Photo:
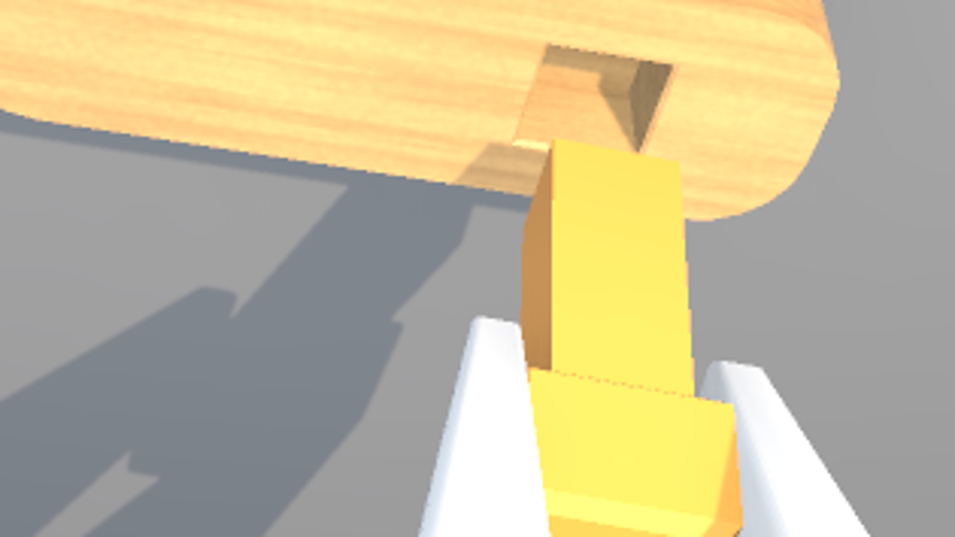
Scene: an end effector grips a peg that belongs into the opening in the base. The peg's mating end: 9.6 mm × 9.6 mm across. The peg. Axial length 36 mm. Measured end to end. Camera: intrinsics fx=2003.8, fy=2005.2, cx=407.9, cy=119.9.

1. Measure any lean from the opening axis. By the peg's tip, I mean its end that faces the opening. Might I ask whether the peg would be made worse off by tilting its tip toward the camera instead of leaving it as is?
No
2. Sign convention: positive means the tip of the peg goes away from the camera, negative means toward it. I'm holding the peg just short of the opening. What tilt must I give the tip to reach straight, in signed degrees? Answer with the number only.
-2
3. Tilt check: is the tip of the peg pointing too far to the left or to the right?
right
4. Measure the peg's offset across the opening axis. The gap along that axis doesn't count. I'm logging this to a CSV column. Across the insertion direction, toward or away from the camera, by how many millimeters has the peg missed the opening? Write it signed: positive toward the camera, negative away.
-2
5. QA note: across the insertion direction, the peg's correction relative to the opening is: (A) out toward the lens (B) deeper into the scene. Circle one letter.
A
